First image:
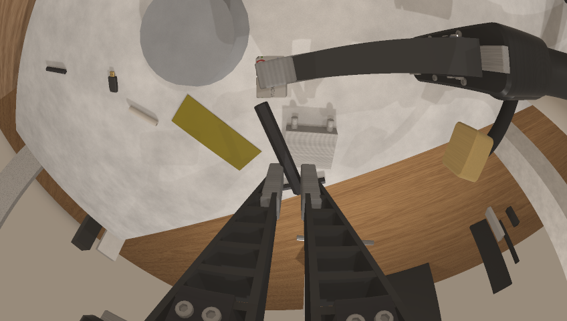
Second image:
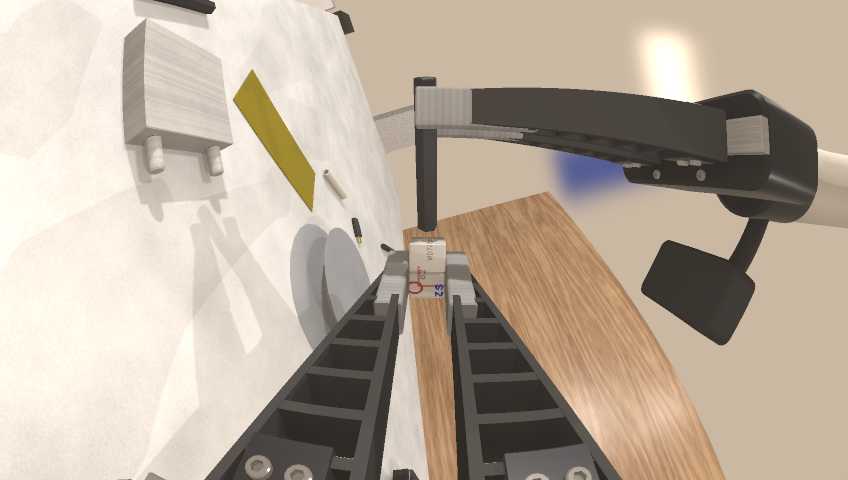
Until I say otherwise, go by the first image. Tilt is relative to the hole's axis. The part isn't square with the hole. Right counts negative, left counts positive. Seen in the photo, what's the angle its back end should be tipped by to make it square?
23°
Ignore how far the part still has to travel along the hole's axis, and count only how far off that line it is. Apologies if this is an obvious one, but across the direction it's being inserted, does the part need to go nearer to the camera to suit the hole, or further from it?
nearer
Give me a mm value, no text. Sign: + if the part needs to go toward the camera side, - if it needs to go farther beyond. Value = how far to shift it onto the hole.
1.4
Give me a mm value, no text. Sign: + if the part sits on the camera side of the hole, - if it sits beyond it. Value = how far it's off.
-1.4
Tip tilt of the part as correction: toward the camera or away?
As correction, the tip should be tilted 2° toward the camera.
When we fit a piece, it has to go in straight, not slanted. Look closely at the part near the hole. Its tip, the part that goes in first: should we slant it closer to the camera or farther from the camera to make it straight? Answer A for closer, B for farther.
A
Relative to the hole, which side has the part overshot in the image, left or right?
Left
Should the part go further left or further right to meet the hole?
right
